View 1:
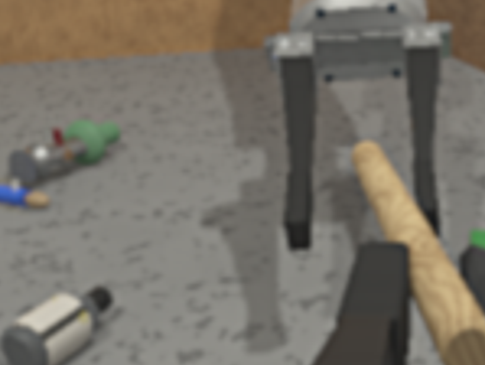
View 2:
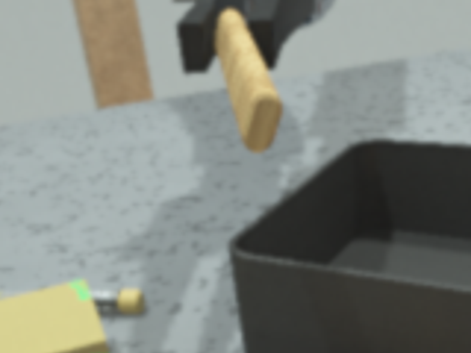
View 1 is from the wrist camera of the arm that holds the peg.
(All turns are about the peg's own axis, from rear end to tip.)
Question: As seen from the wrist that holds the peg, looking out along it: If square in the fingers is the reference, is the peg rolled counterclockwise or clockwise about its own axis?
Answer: counterclockwise

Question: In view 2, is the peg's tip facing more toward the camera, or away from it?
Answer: toward

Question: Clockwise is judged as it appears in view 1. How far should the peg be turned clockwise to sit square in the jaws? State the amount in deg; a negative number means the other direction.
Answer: 22

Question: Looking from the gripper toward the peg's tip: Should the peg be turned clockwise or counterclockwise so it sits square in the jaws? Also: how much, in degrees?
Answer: clockwise, 22°

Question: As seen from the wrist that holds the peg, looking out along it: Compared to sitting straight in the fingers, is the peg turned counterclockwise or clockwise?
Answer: counterclockwise
